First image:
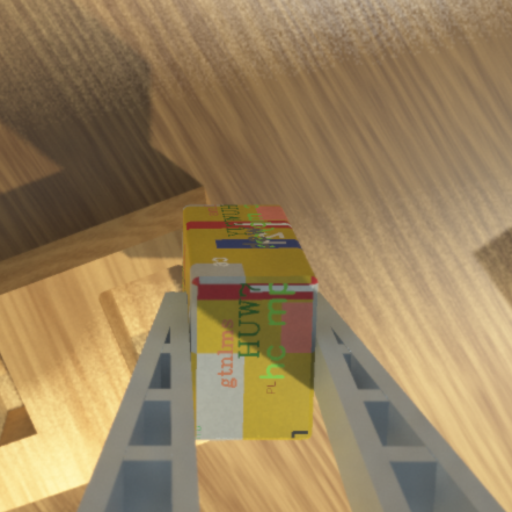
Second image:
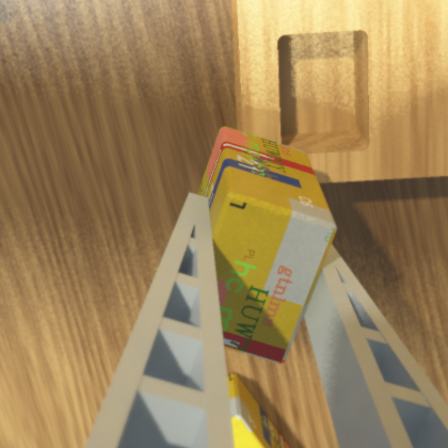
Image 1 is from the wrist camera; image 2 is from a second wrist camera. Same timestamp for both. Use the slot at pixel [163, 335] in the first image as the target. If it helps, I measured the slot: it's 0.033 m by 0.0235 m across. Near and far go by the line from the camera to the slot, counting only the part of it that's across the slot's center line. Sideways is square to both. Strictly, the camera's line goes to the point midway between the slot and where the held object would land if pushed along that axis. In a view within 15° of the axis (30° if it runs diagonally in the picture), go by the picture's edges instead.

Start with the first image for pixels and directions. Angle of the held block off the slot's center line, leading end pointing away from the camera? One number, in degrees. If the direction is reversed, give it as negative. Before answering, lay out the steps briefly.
If it were straight, the held block would be seen about 23° from end-on
It's seen about 23° from end-on
Its rear end leans 23 - 23 = 0°
So: 0
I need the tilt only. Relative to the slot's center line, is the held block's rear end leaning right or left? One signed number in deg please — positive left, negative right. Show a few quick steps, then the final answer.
Leading end at (231, 270)
30 mm back along its center line: (246, 331)
If it were straight, that would be at (243, 332)
The difference has a component of 3.0 px right
At about 5.28 px/mm, that's 3.0 / 5.28 = 0.6 mm
Its rear end leans asin(0.6 / 30) = 1° that way, so its leading end points left
So: -1
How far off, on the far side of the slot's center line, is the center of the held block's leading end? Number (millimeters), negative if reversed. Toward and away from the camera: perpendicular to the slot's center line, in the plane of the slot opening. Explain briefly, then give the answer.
The first image: leading end at (231, 270), slot at (163, 335)
The second image: leading end at (243, 196), slot at (323, 93)
Let g be the gap along the axis, d the offset away from the first image's camera, and s the offset to the right in the first image
s ≈ 17.3 mm
In the first image it looks -14.1 mm out along the axis: 0.45 g + 0.89 d - 0.08 s = -14.1
In the second image it looks 10.2 mm out along the axis: 0.32 g - 0.64 d - 0.7 s = 10.2
Solving: g = 20.5 mm, d = -24.6 mm
So: -24.6
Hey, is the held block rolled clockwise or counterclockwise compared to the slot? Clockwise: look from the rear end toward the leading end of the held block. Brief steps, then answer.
Across its leading end, its midline runs from (186, 271) to (276, 270)
Matched to the slot, that would run from (189, 286) to (273, 255)
So it's rolled about 21° clockwise
So: Clockwise
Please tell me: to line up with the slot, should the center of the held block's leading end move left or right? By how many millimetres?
Left, 17.3 mm
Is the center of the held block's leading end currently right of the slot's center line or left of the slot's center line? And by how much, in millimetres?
Right, 17.3 mm
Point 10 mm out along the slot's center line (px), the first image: (163, 354)
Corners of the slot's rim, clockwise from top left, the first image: (96, 294), (183, 262), (229, 375), (144, 405)
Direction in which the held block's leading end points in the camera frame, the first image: [-0.01, -0.20, 0.98]
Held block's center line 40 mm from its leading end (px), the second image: (256, 277)
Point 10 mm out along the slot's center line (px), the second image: (331, 104)
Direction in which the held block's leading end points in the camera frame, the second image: [0.03, -0.21, 0.98]
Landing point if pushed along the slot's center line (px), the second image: (237, 165)
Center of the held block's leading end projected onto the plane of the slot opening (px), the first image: (225, 238)
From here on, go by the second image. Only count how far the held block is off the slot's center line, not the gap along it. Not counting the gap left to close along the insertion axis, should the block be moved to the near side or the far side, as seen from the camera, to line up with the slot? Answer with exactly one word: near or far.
near
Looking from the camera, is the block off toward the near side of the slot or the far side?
Far side
